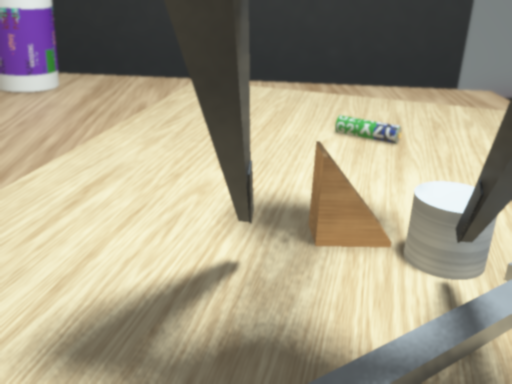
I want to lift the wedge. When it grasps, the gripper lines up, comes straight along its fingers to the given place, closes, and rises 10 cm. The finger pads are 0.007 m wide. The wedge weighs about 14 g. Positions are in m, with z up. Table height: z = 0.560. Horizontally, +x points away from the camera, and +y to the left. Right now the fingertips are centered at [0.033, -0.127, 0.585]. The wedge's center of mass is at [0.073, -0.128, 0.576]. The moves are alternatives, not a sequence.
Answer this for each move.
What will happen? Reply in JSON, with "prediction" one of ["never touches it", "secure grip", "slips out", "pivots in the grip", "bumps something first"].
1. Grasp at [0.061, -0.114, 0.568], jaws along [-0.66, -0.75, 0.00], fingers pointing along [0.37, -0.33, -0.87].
{"prediction": "slips out"}
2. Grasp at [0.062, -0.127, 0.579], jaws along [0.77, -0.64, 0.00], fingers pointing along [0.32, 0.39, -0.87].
{"prediction": "slips out"}
